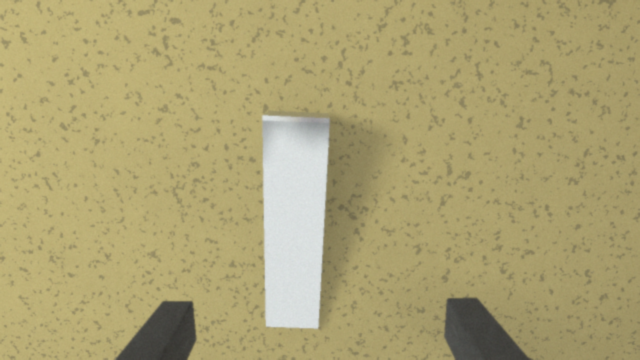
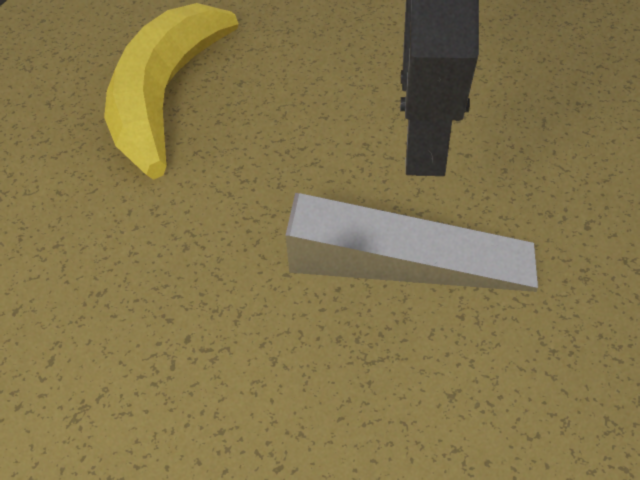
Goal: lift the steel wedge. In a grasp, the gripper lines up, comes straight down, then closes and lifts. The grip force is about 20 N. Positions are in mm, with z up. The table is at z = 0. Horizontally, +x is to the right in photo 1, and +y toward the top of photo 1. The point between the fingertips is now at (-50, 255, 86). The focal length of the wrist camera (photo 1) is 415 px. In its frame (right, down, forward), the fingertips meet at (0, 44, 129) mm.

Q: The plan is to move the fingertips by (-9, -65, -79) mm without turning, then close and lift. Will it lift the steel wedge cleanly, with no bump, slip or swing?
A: No.

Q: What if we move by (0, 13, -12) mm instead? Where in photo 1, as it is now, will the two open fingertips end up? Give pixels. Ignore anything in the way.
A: (202, 265) and (437, 263)
